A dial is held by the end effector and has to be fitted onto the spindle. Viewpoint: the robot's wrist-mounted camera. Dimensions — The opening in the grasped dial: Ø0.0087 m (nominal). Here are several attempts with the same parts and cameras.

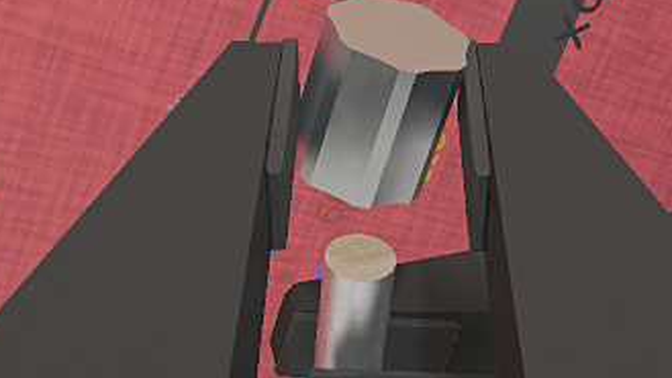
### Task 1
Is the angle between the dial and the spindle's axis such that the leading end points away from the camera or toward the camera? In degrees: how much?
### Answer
2 degrees toward

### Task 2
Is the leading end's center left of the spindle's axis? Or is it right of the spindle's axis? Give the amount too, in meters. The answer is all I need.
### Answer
0.0017 m left

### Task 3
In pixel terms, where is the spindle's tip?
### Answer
(360, 257)

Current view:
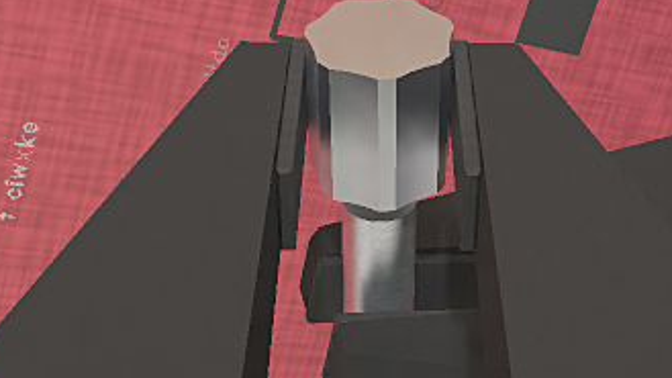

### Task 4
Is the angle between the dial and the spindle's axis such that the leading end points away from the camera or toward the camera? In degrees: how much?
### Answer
0 degrees

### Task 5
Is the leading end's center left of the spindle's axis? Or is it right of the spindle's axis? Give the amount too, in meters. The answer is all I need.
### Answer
0.0001 m right

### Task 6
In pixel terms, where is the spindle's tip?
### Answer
(379, 196)

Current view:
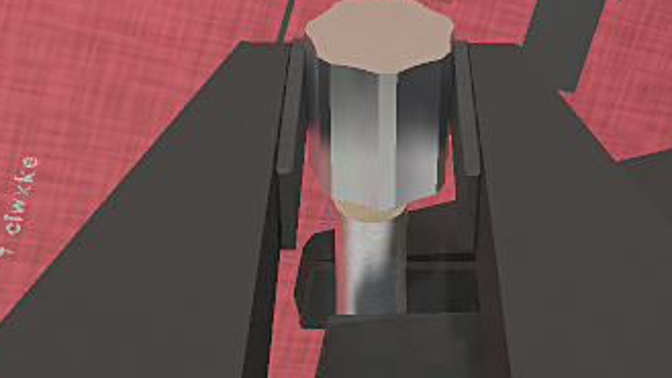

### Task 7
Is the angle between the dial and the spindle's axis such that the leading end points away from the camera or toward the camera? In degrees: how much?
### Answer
0 degrees

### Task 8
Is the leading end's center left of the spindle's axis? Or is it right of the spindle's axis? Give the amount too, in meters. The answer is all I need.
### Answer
0.0010 m right

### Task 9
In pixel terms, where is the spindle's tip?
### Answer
(370, 199)

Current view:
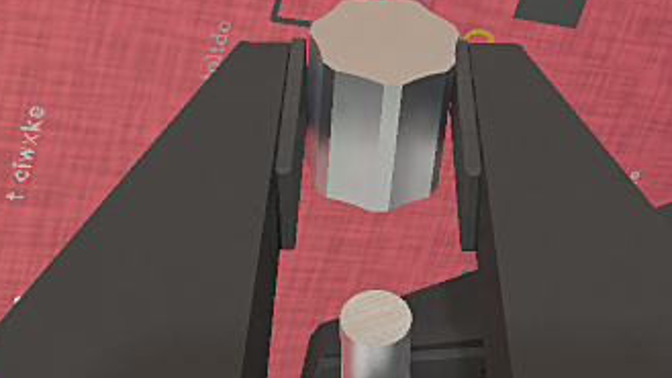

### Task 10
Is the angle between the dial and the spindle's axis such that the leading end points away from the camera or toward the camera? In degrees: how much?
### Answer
2 degrees toward

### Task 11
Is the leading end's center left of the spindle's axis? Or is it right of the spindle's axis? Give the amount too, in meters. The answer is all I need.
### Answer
0.0004 m left

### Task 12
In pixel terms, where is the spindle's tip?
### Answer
(375, 317)
